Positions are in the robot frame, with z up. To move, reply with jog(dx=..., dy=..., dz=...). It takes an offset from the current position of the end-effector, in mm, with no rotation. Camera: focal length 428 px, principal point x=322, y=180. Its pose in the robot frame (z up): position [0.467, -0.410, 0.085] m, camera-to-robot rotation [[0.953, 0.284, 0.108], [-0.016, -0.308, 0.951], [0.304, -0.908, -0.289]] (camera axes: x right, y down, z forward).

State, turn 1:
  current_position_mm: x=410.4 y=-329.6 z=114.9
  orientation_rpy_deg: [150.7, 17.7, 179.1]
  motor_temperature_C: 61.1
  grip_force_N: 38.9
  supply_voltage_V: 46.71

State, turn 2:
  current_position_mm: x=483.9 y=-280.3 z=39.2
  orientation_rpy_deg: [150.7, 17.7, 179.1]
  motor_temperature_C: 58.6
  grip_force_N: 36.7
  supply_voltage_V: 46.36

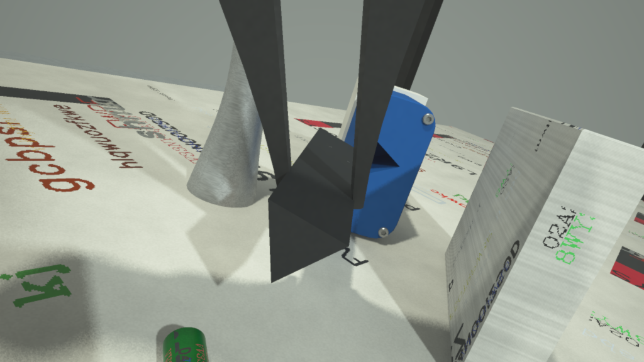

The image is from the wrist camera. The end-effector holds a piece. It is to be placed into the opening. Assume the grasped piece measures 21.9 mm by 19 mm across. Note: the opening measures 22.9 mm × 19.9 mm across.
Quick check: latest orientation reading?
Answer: [150.7, 17.7, 179.1]
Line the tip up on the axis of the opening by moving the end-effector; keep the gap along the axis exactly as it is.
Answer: jog(dx=20.9, dy=-0.3, dz=0.9)
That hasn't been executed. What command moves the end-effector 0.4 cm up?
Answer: jog(dx=0.0, dy=0.0, dz=4.0)
